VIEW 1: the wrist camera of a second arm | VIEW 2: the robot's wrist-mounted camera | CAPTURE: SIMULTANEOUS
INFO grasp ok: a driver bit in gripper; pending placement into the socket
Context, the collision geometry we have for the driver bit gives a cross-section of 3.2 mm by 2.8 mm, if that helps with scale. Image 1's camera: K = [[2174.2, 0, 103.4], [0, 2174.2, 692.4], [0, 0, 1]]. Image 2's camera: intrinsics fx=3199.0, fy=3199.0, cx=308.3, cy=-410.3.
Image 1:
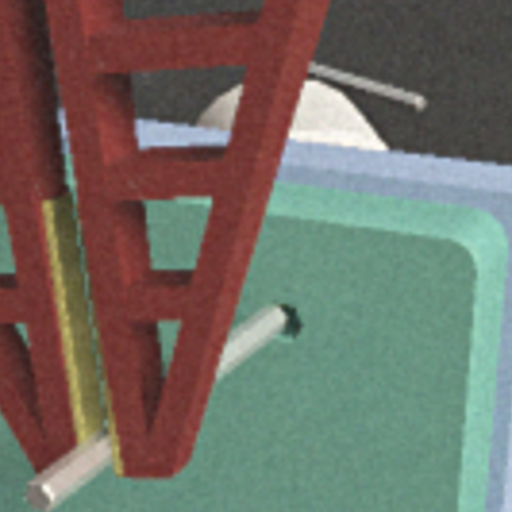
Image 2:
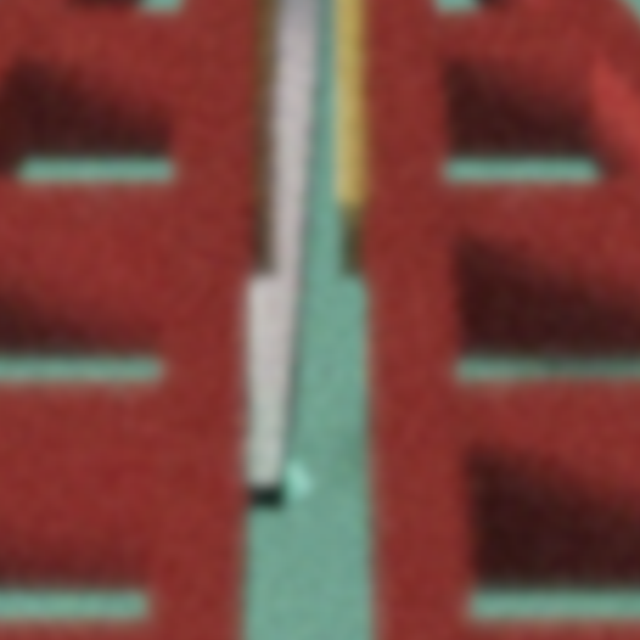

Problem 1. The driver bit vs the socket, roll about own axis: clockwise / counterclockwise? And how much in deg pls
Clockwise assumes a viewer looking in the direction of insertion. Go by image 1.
Can't tell exactly from this view: probably between 5° clockwise and 25° counterclockwise. I'd look again from closer, or from another side.

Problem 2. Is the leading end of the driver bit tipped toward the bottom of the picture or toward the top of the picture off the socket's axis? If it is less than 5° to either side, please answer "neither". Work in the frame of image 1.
neither

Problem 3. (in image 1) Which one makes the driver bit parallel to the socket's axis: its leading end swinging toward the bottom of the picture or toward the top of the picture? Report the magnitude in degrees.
0°

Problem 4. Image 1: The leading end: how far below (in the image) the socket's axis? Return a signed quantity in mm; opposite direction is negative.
-1.4

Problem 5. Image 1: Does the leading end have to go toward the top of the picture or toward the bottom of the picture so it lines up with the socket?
Down
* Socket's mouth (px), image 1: (283, 322)
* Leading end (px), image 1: (274, 318)
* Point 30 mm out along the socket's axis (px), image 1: (172, 423)
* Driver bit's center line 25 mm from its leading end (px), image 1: (168, 398)
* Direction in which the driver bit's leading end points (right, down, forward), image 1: [0.48, -0.45, 0.75]
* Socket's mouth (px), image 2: (265, 481)
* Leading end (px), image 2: (262, 465)
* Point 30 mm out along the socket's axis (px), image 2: (265, 26)
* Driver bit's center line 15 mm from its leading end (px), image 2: (279, 246)
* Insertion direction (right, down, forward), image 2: [-0.01, 0.87, 0.49]
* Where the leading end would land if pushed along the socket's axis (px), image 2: (262, 500)
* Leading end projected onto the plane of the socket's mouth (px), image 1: (282, 310)

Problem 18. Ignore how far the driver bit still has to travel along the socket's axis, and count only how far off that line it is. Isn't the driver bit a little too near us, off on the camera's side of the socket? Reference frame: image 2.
Yes

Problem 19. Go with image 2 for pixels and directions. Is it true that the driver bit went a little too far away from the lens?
No
